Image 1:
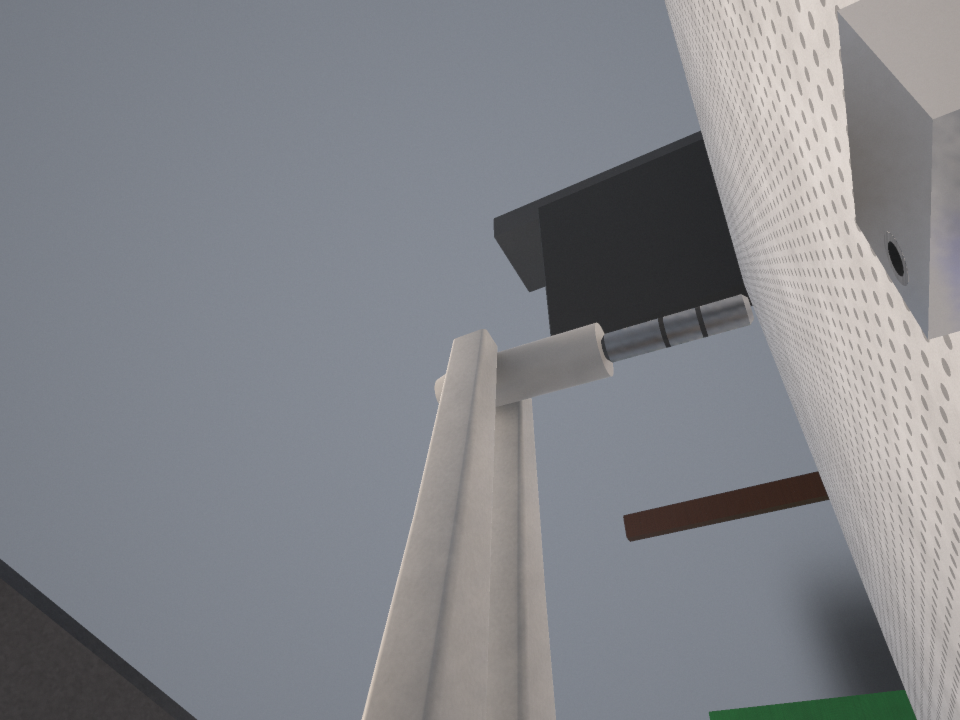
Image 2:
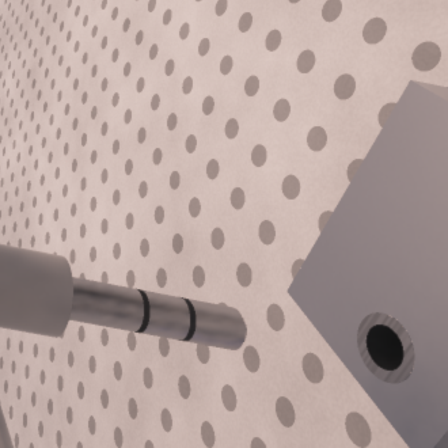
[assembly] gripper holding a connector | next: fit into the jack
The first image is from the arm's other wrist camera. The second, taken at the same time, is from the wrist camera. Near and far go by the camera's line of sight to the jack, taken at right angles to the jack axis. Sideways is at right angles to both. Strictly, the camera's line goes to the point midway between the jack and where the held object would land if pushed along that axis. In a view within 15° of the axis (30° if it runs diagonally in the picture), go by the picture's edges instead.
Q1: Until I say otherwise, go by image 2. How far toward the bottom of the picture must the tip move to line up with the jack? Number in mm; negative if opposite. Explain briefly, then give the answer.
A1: Tip at [237, 329], jack at [384, 347]
Gap along the axis ≈ 25.8 mm
Pushed straight in, it lands at [383, 350]
Its miss has a component of 3.7 px toward the bottom of the picture
Scale that way ≈ 6.8 px/mm
Offset = 3.7 / 6.8 = 0.5 mm
Answer: -0.5
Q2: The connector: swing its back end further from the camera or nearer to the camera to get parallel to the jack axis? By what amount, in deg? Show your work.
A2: If it were straight, the connector would be seen about 54° from end-on
It's seen about 55° from end-on
Its back end leans 55 - 54 = 1° further from the camera, so its tip points nearer to the camera
Answer: Nearer, 1°
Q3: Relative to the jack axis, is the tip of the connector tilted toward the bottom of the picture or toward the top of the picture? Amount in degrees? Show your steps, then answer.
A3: Tip at [237, 329]
30 mm back along its center line: [57, 295]
If it were straight, that would be at [58, 303]
The difference has a component of 7.6 px toward the top of the picture
At about 6.93 px/mm, that's 7.6 / 6.93 = 1.1 mm
Its back end leans asin(1.1 / 30) = 2° that way, so its tip points toward the bottom of the picture
Answer: Down, 2°
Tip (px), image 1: [750, 308]
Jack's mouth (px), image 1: [895, 258]
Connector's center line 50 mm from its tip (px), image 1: [519, 373]
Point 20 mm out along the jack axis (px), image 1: [781, 295]
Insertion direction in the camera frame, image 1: [0.89, -0.30, -0.35]
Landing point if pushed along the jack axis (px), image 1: [896, 261]
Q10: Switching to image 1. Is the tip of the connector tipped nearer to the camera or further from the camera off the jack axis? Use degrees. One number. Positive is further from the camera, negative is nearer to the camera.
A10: -1
